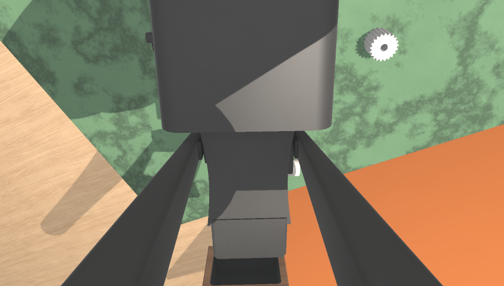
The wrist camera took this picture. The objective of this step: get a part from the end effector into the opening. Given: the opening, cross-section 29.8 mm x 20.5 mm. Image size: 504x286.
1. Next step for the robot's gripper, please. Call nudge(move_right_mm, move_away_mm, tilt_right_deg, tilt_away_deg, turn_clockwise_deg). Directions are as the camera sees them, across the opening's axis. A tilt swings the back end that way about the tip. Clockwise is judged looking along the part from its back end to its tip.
nudge(-2.0, -1.8, 0, 0, 0)
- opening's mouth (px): (245, 265)
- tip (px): (249, 241)
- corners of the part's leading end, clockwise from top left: (219, 228), (279, 226), (284, 257), (215, 259)
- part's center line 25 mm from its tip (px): (248, 192)
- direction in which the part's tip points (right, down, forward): [0.01, 0.92, 0.40]
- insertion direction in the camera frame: [0.00, 0.91, 0.40]
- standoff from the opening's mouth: 11.8 mm
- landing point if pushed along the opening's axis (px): (250, 262)
